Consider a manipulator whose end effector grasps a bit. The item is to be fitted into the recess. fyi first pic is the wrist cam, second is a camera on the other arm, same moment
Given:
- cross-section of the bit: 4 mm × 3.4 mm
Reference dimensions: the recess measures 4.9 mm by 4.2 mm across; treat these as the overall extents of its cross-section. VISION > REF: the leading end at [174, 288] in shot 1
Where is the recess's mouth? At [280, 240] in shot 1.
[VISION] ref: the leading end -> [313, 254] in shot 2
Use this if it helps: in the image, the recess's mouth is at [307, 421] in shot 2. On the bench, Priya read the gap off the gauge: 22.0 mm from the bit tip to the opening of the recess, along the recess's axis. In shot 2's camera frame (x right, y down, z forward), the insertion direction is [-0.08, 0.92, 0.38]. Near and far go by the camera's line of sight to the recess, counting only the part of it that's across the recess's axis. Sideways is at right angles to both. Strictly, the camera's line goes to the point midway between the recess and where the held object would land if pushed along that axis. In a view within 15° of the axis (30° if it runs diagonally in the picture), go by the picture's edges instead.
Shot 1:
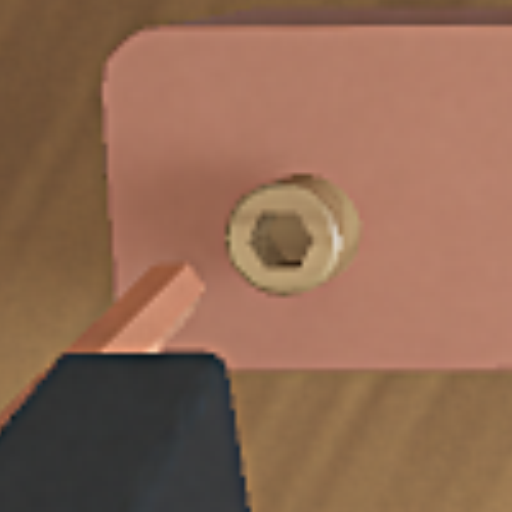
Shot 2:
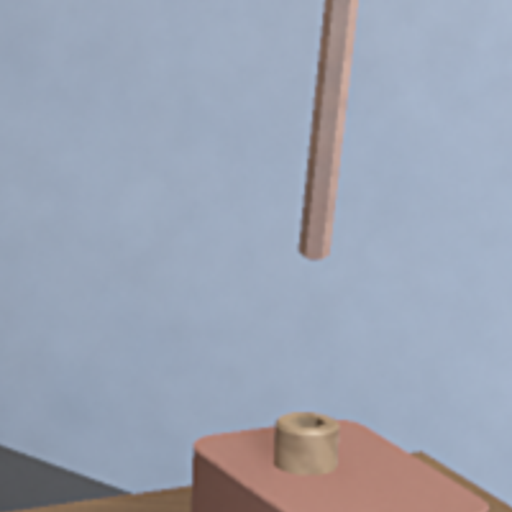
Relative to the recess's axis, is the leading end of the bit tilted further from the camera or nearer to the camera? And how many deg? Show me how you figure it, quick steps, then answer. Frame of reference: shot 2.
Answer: If it were straight, the bit would be seen about 75° from end-on
It's seen about 66° from end-on
Its rear end leans 75 - 66 = 9° nearer to the camera, so its leading end points further from the camera
Answer: further, 9°

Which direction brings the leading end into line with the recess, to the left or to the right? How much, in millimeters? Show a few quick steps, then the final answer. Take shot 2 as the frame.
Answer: Leading end at [313, 254], recess at [307, 421]
Gap along the axis ≈ 22.0 mm
Pushed straight in, it lands at [305, 421]
Its miss has a component of 2.1 px to the left
Scale that way ≈ 7.83 px/mm
Offset = 2.1 / 7.83 = 0.3 mm
Answer: right, 0.3 mm

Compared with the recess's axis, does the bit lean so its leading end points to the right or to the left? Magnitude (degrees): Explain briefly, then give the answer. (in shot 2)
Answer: Leading end at [313, 254]
30 mm back along its center line: [339, 23]
If it were straight, that would be at [326, 11]
The difference has a component of 13.5 px to the right
At about 8.43 px/mm, that's 13.5 / 8.43 = 1.6 mm
Its rear end leans asin(1.6 / 30) = 3° that way, so its leading end points to the left
Answer: left, 3°

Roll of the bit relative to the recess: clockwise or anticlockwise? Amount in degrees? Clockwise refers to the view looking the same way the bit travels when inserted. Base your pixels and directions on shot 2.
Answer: 0°
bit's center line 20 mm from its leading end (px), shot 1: [116, 348]
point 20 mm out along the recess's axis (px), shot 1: [187, 280]
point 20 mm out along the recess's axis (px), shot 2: [315, 270]
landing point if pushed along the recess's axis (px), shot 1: [279, 243]

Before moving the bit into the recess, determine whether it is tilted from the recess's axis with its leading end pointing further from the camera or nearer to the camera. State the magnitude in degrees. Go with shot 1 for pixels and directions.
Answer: further, 8°

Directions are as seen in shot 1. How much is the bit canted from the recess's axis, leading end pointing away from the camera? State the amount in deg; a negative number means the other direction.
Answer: 8
